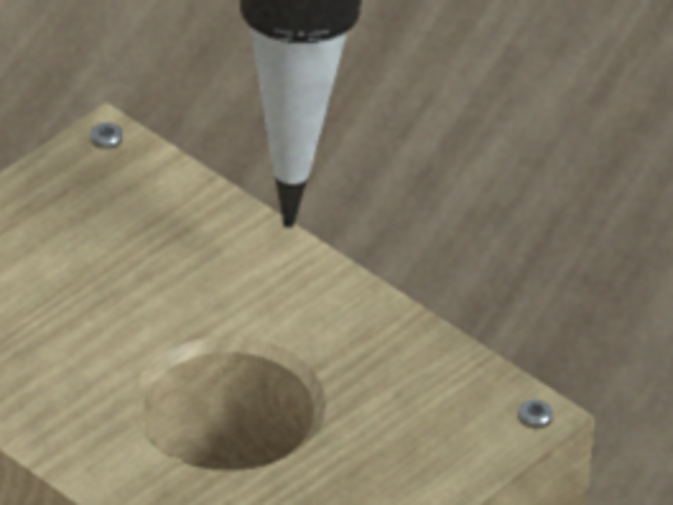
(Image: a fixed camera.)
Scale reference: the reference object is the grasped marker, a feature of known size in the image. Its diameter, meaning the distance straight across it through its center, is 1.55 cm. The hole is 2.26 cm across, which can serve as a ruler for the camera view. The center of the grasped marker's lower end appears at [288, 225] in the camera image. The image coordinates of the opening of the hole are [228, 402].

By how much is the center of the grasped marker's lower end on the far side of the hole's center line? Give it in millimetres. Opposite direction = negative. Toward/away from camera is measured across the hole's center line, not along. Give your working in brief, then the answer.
Lower end at [288, 225], hole at [228, 402]
Gap along the axis ≈ 10.1 mm
Pushed straight in, it lands at [287, 282]
Its miss has a component of 121.3 px to the far side
Scale that way ≈ 5.16 px/mm
Offset = 121.3 / 5.16 = 23.5 mm
Answer: +23.5
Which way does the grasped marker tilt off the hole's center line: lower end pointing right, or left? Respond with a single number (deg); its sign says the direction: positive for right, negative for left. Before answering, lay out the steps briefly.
Lower end at [288, 225]
30 mm back along its center line: [298, 38]
If it were straight, that would be at [292, 47]
The difference has a component of 6.0 px right
At about 7.81 px/mm, that's 6.0 / 7.81 = 0.8 mm
Its top leans asin(0.8 / 30) = 2° that way, so its lower end points left
Answer: -2
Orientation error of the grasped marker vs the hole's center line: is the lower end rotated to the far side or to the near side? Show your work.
Lower end at [288, 225]
30 mm back along its center line: [298, 38]
If it were straight, that would be at [292, 47]
The difference has a component of 9.7 px to the far side
At about 5.03 px/mm, that's 9.7 / 5.03 = 1.9 mm
Its top leans asin(1.9 / 30) = 4° that way, so its lower end points to the near side
Answer: Near side
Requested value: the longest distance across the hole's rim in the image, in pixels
171 px
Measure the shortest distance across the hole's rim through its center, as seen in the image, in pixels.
118 px
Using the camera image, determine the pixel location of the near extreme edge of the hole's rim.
[227, 462]
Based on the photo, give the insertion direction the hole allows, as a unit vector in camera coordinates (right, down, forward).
[0.01, 0.64, 0.76]
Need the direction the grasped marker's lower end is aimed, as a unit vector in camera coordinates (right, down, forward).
[-0.02, 0.69, 0.72]
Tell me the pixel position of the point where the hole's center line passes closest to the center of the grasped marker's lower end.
[229, 345]
